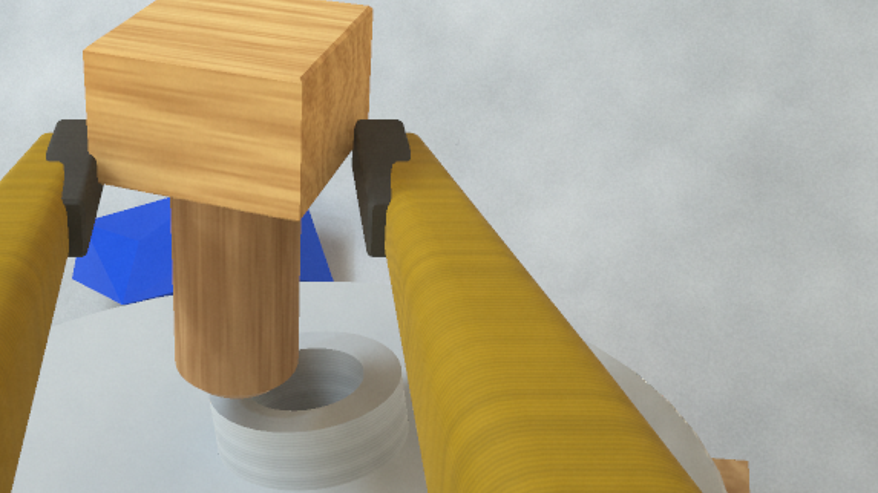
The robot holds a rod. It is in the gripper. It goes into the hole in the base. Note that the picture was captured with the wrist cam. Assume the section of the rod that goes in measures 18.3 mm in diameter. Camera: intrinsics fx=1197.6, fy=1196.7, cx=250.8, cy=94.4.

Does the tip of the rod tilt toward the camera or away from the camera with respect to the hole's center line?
away

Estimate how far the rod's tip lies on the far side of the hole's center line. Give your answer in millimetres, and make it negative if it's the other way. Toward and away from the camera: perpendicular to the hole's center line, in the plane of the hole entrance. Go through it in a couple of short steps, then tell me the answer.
Tip at [236, 368], hole at [304, 378]
Gap along the axis ≈ 5.8 mm
Pushed straight in, it lands at [242, 403]
Its miss has a component of 15.1 px toward the camera
Scale that way ≈ 3.36 px/mm
Offset = 15.1 / 3.36 = 4.5 mm
Answer: -4.5

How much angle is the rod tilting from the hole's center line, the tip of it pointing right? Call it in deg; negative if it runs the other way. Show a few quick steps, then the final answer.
Tip at [236, 368]
50 mm back along its center line: [234, 55]
If it were straight, that would be at [183, 45]
The difference has a component of 50.0 px right
At about 7.41 px/mm, that's 50.0 / 7.41 = 6.7 mm
Its tail end leans asin(6.7 / 50) = 8° that way, so its tip points left
Answer: -8

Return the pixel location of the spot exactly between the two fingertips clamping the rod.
[230, 144]

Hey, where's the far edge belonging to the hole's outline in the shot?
[298, 349]

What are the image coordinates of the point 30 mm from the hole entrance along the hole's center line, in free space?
[277, 197]

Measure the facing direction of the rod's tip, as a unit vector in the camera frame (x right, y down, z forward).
[0.00, 0.92, 0.39]

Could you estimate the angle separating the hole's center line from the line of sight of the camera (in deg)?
61 deg

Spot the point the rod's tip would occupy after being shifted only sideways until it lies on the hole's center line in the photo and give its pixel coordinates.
[299, 344]

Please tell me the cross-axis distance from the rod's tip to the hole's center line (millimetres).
10.9 mm

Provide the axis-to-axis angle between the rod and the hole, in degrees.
11 deg
